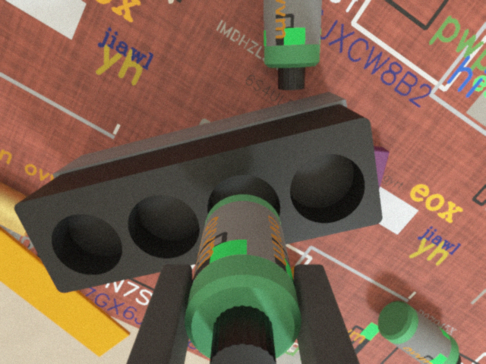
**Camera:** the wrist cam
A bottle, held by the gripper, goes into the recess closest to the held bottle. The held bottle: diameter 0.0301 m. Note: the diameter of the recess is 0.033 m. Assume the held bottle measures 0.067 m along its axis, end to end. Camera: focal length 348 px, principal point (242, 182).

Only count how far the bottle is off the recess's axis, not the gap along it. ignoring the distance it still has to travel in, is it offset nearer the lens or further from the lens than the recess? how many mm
nearer the lens, 0.9 mm
